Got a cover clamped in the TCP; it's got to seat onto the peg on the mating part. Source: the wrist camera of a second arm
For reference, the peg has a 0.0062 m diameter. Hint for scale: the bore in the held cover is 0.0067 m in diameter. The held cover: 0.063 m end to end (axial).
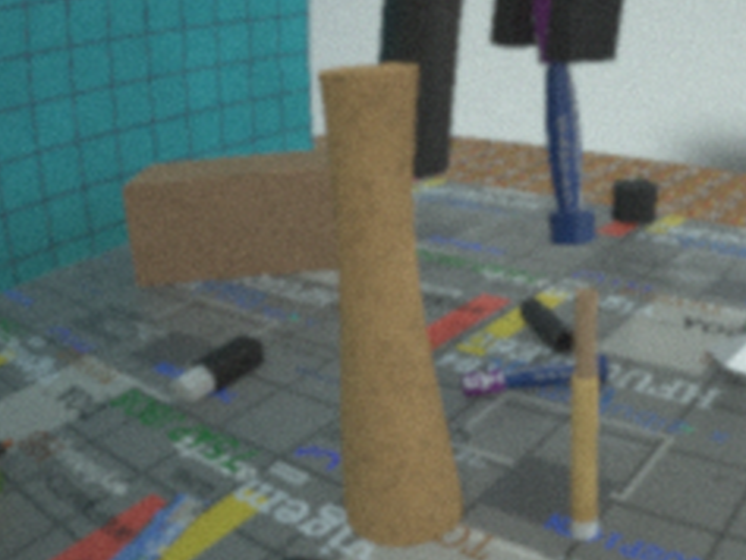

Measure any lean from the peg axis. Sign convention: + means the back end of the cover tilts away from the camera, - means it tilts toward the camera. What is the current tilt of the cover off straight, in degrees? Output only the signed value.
+6.2
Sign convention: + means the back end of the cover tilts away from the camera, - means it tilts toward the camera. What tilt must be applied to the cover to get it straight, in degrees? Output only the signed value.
-6.2
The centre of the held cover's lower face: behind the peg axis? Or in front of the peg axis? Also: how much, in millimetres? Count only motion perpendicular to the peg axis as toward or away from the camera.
Unclear from this view: somewhere between 6.0 mm in front and 4.0 mm behind. I'd look again from closer, or from another side.
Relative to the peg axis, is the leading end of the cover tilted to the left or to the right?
right
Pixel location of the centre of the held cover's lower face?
[573, 240]
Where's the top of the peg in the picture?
[586, 291]
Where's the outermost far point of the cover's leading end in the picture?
[573, 236]
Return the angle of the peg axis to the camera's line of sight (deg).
68.5°
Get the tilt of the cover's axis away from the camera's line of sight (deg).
78.4°
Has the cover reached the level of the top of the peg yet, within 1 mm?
no
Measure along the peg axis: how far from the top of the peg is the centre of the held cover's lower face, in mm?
15.9 mm
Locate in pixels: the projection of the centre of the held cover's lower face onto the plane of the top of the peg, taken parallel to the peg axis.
[572, 297]
